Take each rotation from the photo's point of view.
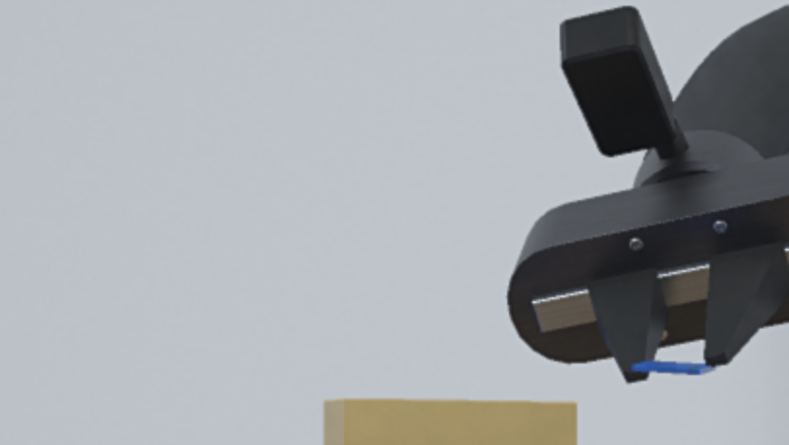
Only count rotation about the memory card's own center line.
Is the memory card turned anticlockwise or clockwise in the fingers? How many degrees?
clockwise, 14°
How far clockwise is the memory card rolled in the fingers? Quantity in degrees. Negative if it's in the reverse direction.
14
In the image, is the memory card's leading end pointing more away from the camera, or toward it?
toward
